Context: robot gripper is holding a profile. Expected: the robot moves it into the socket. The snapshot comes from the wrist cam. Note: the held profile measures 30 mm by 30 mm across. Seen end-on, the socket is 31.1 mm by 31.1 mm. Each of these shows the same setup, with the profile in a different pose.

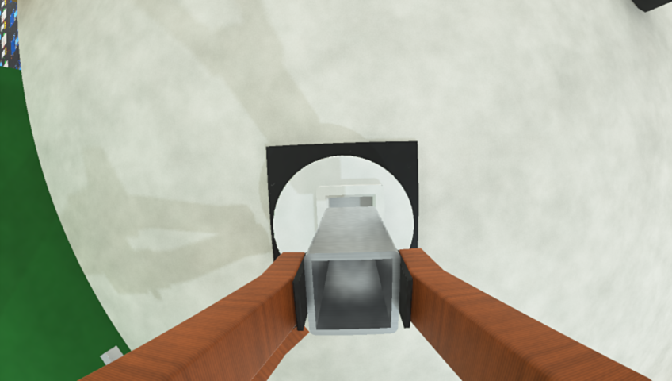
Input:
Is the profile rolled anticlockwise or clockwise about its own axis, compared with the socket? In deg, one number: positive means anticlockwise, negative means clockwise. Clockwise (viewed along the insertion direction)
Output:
0

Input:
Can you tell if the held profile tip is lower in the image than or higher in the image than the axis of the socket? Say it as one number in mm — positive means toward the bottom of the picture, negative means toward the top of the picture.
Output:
0.0
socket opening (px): [351, 219]
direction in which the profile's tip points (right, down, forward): [0.04, -0.11, 0.99]

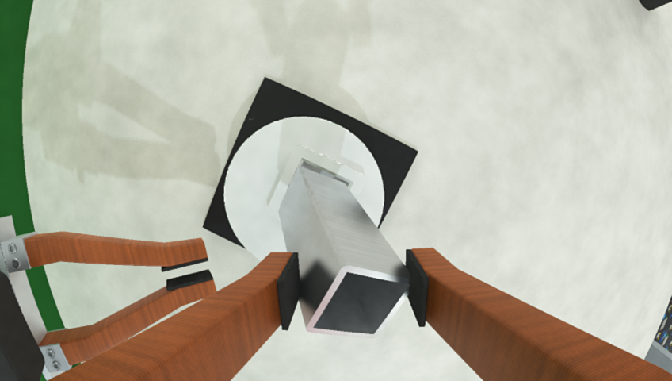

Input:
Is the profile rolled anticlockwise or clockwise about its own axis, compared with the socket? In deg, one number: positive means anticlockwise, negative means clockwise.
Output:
1

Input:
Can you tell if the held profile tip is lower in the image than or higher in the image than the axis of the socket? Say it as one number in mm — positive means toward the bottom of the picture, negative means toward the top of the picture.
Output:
-1.5
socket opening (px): [315, 195]
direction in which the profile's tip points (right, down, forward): [-0.26, -0.41, 0.87]

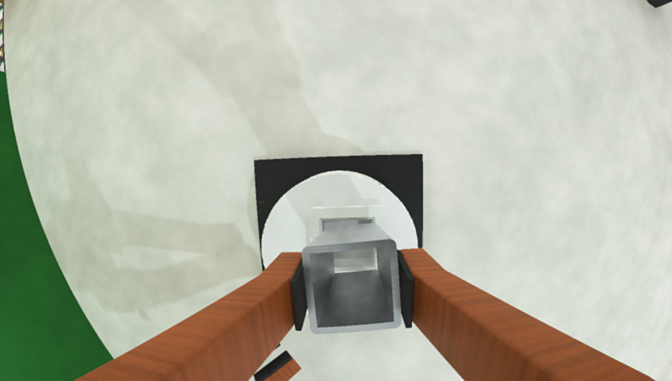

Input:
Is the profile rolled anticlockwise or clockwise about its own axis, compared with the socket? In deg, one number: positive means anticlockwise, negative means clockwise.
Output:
4

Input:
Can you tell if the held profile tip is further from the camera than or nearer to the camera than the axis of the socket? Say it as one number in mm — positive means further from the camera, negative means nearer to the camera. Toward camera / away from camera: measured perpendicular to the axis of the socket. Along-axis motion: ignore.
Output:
-0.1
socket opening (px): [347, 244]
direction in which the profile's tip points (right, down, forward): [0.07, 0.04, 1.00]

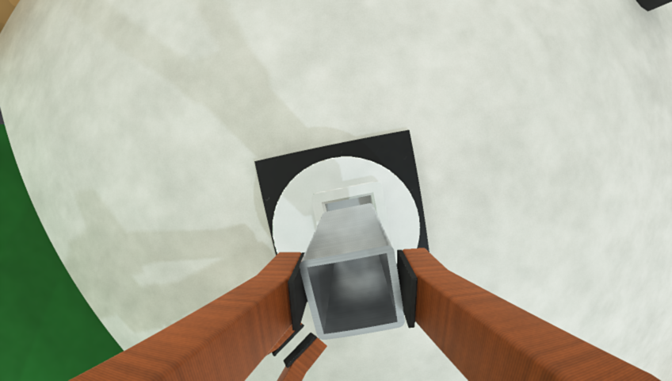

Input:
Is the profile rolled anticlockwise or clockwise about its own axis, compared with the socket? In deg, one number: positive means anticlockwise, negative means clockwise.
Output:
0

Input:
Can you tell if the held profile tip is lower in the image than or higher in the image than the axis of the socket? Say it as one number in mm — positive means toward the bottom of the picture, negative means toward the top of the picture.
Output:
0.1
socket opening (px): [352, 222]
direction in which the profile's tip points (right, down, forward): [0.04, -0.11, 0.99]

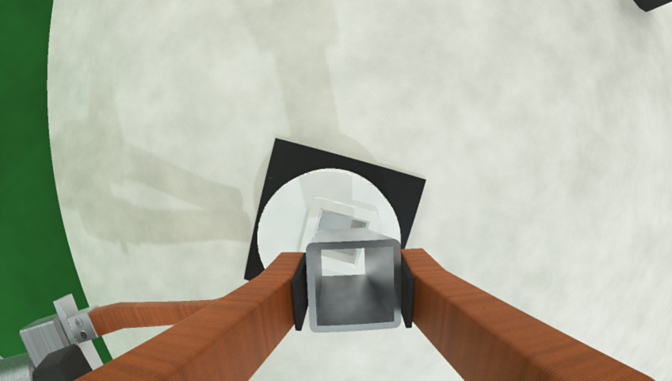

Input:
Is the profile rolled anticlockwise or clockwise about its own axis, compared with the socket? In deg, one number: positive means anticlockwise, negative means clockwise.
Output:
17

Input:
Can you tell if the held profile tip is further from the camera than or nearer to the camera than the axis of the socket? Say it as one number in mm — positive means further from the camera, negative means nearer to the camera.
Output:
0.4
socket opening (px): [338, 238]
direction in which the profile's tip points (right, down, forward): [-0.02, 0.08, 1.00]

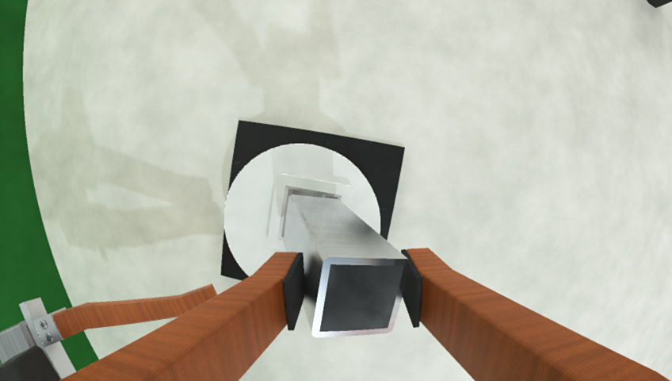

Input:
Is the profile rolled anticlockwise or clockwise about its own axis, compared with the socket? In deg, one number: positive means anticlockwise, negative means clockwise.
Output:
1

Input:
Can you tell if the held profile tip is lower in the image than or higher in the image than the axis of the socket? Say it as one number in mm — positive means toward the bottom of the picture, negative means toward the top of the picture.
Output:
-0.1
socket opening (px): [308, 218]
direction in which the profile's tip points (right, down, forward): [-0.27, -0.21, 0.94]

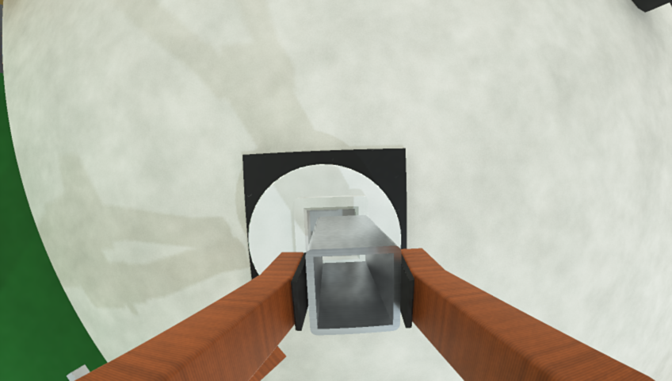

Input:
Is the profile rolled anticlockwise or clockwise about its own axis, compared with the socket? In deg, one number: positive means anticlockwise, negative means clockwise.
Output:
0

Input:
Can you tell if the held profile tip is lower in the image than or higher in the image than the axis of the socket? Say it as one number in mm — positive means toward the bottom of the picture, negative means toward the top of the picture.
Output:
0.5
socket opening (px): [331, 234]
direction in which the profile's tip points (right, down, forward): [-0.02, -0.04, 1.00]

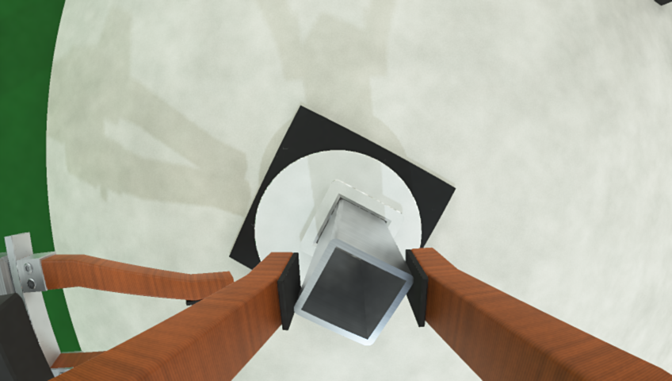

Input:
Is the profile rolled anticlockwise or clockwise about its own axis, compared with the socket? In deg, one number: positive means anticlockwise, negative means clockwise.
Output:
0

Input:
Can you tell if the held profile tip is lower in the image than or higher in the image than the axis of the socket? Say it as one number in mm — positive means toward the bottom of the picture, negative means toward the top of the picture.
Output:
-0.4
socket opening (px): [351, 233]
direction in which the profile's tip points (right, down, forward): [0.04, -0.11, 0.99]
